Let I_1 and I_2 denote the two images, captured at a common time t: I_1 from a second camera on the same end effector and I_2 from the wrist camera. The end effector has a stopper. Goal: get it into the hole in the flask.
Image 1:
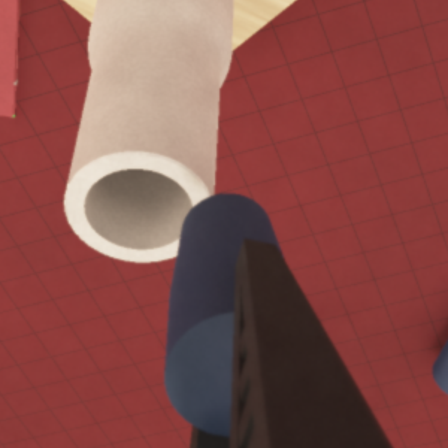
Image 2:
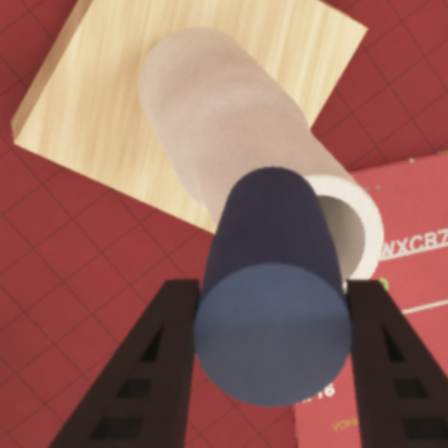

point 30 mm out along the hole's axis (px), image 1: [121, 342]
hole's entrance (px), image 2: [313, 246]
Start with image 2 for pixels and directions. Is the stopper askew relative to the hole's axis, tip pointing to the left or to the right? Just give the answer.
right
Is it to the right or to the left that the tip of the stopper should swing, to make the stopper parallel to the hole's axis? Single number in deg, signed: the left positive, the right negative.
15
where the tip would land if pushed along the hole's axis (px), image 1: [228, 179]
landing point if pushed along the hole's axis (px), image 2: [251, 180]
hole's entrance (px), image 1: [138, 210]
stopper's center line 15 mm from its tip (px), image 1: [231, 282]
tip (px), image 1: [226, 234]
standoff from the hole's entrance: 13.4 mm
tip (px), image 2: [272, 211]
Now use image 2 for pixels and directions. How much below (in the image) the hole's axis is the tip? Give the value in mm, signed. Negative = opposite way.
-13.4
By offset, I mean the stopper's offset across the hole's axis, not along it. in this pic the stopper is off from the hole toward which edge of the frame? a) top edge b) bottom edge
a
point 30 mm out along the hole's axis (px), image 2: [374, 331]
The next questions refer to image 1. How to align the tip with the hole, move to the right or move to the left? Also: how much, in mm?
left, 15.0 mm
